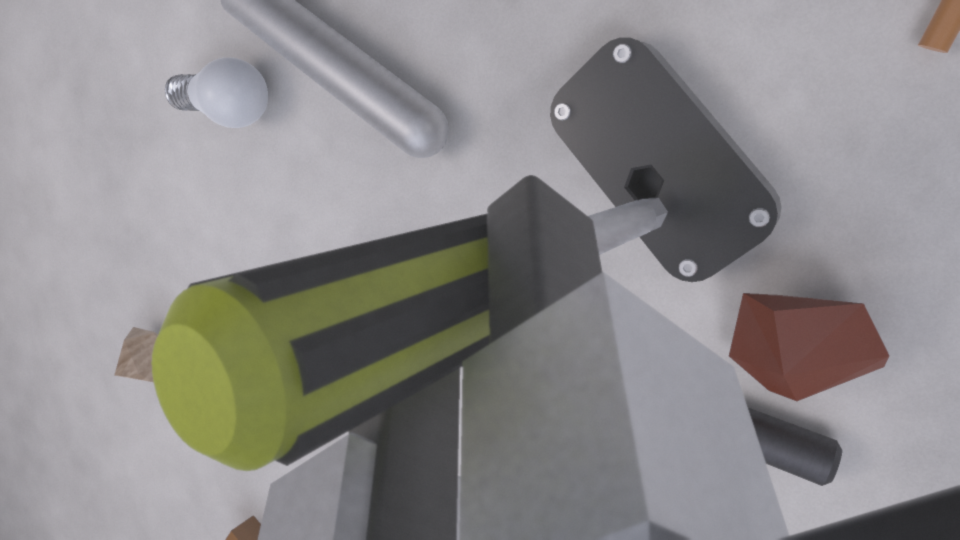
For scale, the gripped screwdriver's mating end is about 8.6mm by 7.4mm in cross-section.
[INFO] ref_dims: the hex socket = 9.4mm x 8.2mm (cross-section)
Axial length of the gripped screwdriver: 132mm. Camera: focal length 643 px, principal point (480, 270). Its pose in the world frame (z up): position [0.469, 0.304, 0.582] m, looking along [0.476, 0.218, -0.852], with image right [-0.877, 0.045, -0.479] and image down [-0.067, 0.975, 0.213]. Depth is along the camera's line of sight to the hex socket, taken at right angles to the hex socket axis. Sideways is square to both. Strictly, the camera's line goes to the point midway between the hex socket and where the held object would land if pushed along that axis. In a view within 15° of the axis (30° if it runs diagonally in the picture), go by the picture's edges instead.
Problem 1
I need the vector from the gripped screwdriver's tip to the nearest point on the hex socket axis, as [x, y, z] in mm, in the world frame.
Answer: [4.3, -6.7, 0.0]
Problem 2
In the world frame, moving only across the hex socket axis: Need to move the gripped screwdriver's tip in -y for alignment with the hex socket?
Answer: yes
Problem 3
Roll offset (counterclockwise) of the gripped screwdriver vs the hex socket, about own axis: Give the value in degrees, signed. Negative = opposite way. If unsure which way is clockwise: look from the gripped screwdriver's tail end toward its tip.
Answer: -4.7
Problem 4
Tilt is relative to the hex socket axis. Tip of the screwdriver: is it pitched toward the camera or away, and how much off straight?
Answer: Toward, 3.6°
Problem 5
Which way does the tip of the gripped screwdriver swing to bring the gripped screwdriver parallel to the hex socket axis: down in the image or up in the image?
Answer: up
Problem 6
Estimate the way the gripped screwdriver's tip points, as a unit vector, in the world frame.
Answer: [-0.07, 0.01, -1.00]
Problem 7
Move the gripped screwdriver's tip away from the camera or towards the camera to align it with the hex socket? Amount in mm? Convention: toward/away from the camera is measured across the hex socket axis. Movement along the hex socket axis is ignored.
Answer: away, 1 mm
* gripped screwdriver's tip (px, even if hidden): (652, 212)
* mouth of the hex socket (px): (643, 183)
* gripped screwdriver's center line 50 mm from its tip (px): (570, 244)
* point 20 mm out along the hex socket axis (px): (622, 192)
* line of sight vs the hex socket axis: 15.6°
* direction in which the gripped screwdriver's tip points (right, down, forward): [0.54, -0.20, 0.82]
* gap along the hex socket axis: 8 mm
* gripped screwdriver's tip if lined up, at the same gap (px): (636, 186)
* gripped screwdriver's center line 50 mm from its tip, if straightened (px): (587, 247)
